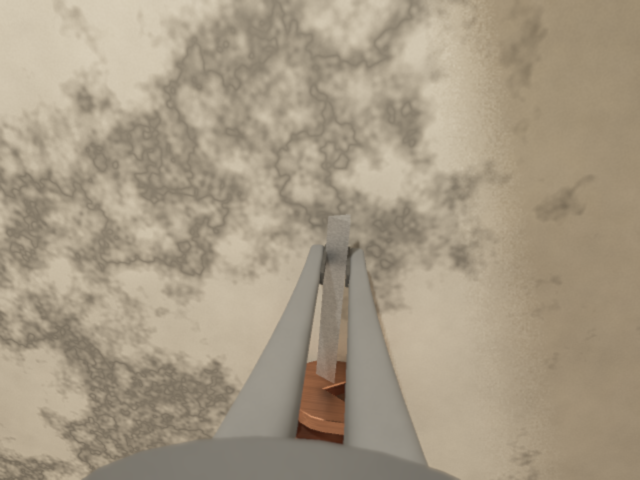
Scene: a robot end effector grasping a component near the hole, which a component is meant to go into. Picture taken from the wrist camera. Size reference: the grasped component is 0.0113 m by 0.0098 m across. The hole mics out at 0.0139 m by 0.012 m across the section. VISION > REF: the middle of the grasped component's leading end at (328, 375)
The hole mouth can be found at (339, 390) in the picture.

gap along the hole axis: 6 mm
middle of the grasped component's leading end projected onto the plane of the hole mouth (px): (327, 384)
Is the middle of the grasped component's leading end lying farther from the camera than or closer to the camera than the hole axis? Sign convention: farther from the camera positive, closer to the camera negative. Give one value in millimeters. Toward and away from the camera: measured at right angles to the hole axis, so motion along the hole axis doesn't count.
3
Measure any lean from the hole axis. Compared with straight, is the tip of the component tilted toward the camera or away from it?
The tip is tilted 2.8° toward the camera.
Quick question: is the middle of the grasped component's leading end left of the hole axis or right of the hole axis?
left
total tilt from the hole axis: 2.8°
